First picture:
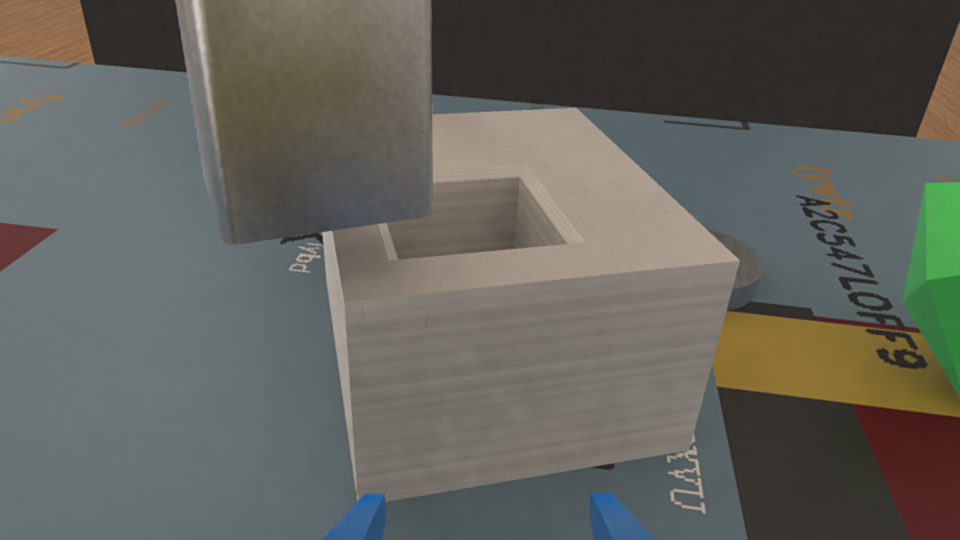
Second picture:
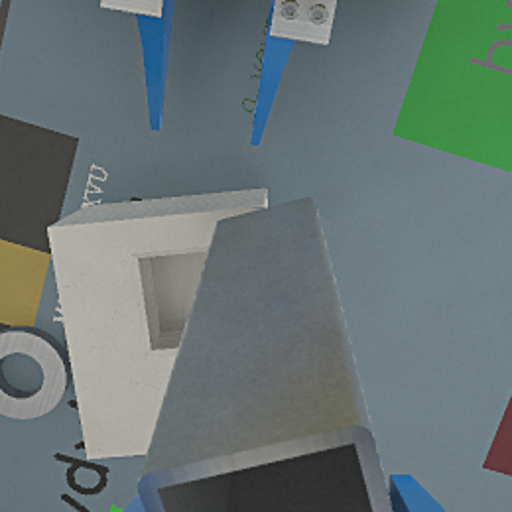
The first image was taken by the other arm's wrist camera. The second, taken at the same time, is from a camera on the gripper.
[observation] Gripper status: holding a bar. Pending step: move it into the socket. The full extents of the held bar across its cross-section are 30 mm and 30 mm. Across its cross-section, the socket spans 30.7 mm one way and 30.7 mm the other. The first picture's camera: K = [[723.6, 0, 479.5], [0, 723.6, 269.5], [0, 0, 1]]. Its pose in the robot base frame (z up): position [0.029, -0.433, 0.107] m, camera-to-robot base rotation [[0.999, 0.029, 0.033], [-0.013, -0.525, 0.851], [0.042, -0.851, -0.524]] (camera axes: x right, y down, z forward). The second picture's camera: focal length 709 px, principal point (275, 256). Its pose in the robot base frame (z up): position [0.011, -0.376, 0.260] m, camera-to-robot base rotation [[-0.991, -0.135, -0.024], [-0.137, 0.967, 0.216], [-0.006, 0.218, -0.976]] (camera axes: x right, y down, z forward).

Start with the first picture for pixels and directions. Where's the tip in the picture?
(313, 194)
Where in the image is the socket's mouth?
(466, 205)
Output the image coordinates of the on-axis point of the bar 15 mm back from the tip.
(304, 97)
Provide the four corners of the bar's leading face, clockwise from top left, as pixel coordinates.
(202, 175), (378, 155), (437, 215), (223, 246)
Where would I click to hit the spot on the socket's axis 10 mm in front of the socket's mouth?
(468, 156)
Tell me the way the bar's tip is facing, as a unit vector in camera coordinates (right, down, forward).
[-0.02, 0.89, 0.45]
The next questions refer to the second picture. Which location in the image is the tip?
(276, 256)
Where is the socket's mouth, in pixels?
(191, 302)
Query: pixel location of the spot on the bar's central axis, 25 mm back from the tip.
(277, 285)
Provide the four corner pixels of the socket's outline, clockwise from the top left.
(136, 259), (234, 250), (245, 343), (150, 352)
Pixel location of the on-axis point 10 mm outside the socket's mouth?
(187, 311)
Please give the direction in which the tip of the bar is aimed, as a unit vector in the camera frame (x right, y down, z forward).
[0.00, -0.30, 0.95]
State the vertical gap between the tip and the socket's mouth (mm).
11.6
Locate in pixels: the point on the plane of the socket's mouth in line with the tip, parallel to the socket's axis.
(277, 248)
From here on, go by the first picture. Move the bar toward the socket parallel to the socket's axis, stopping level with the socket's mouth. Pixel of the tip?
(318, 258)
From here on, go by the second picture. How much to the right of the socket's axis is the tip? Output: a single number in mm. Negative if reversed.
26.9
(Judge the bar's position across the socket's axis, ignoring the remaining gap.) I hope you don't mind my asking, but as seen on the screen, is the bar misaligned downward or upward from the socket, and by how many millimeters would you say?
Upward, 17.4 mm
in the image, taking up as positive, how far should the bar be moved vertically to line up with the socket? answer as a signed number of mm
-17.4 mm
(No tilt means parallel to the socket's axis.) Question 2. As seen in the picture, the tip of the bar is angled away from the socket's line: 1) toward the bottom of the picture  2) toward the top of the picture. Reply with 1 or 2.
2
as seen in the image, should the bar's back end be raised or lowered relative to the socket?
it should be raised.
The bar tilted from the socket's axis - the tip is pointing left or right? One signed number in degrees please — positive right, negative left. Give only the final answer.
-1
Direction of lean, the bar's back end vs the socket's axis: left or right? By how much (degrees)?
1 deg right
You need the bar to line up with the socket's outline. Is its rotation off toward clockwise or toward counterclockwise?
It's off toward counterclockwise.
